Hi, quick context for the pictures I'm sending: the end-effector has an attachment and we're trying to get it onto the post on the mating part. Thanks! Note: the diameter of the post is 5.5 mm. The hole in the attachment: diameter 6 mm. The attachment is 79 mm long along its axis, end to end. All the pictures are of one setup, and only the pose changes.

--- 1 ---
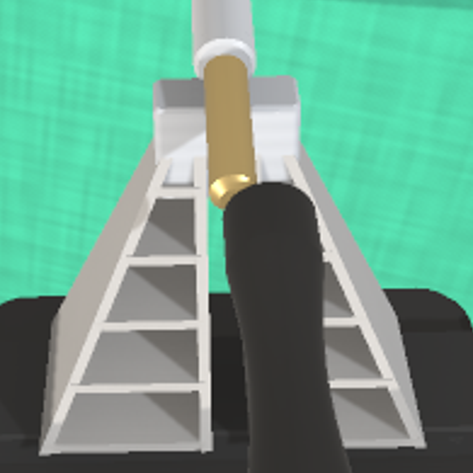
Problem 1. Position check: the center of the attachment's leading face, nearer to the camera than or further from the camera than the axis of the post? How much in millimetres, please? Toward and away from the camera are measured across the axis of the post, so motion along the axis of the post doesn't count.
further, 1.5 mm
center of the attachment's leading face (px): [269, 216]
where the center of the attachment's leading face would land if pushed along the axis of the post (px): [268, 207]
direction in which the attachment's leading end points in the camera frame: [0.01, -0.57, 0.82]

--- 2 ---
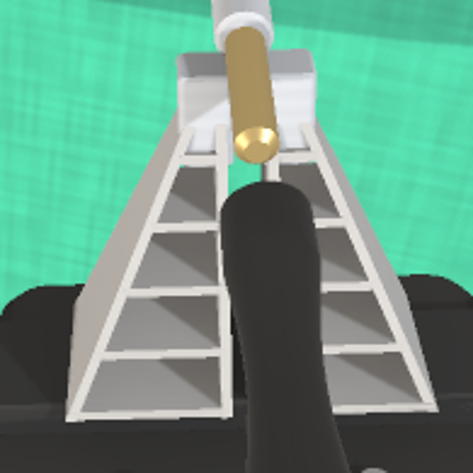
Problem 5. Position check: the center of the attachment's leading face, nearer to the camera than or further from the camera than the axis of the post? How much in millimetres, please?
further, 0.1 mm
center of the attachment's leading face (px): [265, 215]
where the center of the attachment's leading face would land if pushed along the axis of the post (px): [258, 152]
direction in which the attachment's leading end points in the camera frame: [0.01, -0.57, 0.82]

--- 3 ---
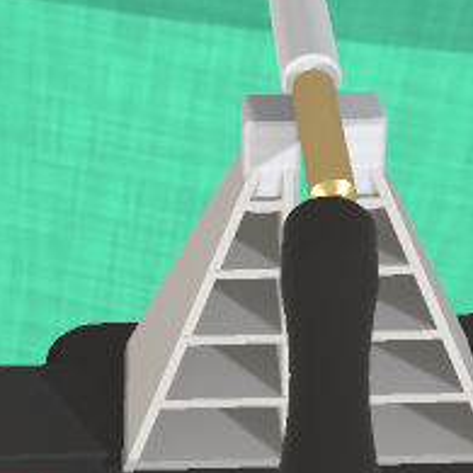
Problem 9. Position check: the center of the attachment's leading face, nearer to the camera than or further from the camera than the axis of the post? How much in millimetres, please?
nearer, 0.3 mm
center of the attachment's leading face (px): [329, 231]
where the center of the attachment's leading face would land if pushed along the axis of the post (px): [324, 204]
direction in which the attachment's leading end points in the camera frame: [0.13, -0.54, 0.83]

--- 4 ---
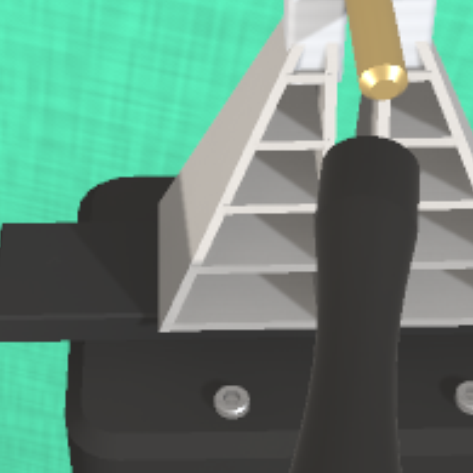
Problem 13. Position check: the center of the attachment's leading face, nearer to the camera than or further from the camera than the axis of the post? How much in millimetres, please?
further, 0.9 mm
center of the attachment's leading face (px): [370, 168]
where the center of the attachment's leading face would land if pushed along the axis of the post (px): [359, 99]
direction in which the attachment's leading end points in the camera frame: [0.19, -0.68, 0.71]

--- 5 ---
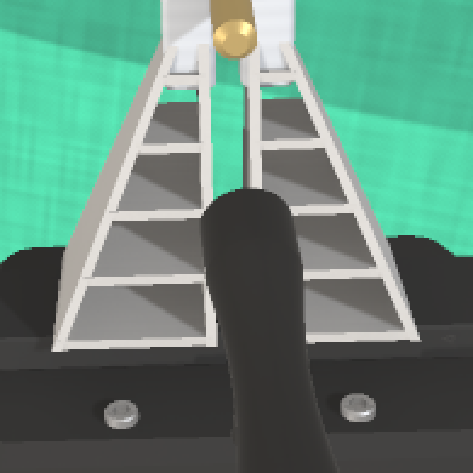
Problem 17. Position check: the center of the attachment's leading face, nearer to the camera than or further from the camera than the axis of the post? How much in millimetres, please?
further, 10.5 mm
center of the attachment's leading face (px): [246, 223]
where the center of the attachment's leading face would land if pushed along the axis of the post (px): [234, 118]
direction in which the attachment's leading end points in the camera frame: [-0.03, -0.55, 0.83]

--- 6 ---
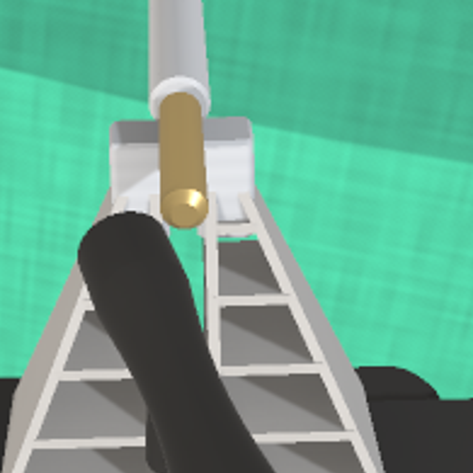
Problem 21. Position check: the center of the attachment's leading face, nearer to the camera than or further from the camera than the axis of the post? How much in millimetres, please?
further, 2.2 mm
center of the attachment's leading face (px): [121, 248]
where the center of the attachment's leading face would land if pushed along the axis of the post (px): [122, 231]
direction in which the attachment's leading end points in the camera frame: [-0.26, -0.50, 0.83]

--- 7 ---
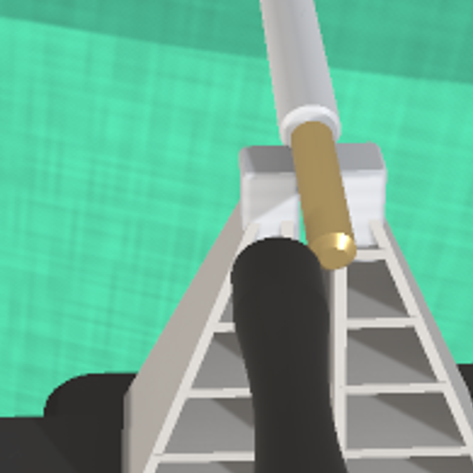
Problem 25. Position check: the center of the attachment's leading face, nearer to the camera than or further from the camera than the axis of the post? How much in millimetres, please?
further, 0.5 mm
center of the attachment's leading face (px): [276, 274]
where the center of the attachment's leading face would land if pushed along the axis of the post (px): [275, 269]
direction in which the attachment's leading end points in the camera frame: [0.03, -0.44, 0.90]

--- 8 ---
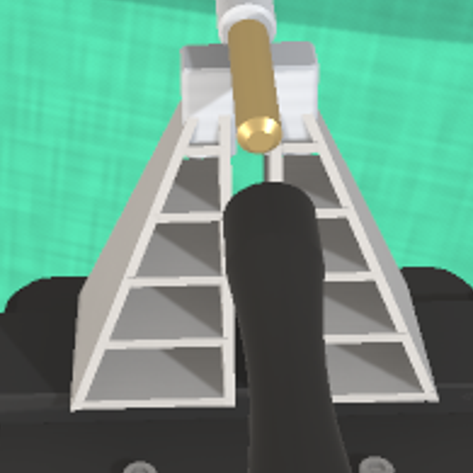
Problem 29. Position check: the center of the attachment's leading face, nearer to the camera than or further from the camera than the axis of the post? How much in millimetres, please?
0.0 mm
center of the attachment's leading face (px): [269, 216]
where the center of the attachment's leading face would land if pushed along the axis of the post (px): [260, 141]
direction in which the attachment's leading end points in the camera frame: [0.01, -0.57, 0.82]
